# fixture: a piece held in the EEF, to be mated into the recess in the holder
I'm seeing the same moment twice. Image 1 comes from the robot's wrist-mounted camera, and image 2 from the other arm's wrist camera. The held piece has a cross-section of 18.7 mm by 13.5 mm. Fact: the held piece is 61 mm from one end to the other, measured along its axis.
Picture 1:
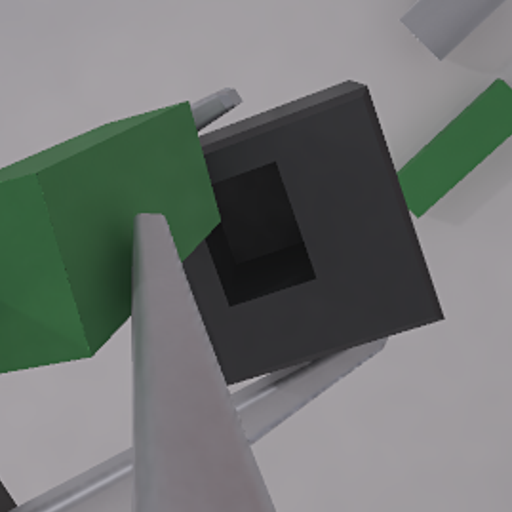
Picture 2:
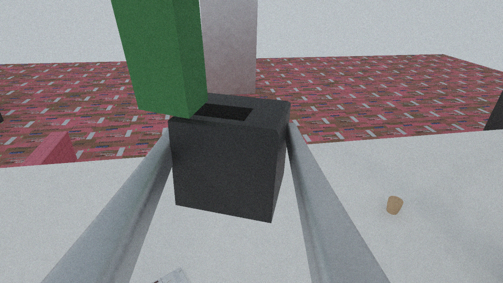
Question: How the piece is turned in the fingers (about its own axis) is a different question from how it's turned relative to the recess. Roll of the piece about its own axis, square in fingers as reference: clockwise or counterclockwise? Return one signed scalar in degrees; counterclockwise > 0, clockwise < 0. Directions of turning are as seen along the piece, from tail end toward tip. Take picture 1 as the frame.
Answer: 18
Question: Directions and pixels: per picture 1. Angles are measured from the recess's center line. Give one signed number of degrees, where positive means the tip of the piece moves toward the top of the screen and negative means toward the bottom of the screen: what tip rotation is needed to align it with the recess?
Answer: -4
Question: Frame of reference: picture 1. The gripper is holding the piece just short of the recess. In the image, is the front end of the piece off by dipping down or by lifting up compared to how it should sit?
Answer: up
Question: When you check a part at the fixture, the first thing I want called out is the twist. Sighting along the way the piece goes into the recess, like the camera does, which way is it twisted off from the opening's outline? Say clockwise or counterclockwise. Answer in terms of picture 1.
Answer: clockwise
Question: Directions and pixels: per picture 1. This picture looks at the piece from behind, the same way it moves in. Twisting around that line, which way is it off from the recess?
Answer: Clockwise.
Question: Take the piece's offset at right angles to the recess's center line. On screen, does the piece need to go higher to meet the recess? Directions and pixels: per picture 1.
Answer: No
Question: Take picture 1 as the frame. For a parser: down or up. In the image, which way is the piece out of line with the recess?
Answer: up
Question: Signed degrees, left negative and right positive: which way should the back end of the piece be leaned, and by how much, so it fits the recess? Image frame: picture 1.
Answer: +9°
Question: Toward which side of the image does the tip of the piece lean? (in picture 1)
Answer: Right
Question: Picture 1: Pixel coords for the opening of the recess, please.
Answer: [252, 235]
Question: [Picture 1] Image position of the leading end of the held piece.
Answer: [163, 171]
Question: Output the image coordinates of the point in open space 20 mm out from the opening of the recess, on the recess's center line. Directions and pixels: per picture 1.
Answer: [250, 260]
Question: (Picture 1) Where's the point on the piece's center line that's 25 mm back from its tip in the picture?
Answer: [113, 205]
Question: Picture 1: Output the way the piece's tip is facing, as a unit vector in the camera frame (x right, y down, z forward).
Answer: [0.33, -0.28, 0.90]
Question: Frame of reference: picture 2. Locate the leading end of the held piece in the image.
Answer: [174, 104]
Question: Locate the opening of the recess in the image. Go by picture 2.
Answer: [223, 111]
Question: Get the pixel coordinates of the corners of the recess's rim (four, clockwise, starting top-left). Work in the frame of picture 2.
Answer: [190, 114], [205, 103], [253, 108], [244, 121]
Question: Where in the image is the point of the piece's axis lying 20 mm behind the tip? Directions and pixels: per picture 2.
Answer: [164, 44]
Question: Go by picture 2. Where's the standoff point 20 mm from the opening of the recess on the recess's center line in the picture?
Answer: [223, 54]
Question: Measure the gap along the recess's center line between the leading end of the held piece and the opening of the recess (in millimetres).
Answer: 3.6
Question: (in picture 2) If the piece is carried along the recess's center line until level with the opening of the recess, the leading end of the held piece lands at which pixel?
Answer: [175, 114]
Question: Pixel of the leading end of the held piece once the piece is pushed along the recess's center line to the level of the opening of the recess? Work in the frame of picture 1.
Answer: [165, 169]
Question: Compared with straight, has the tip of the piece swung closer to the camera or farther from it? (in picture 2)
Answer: farther
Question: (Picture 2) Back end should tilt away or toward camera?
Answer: away
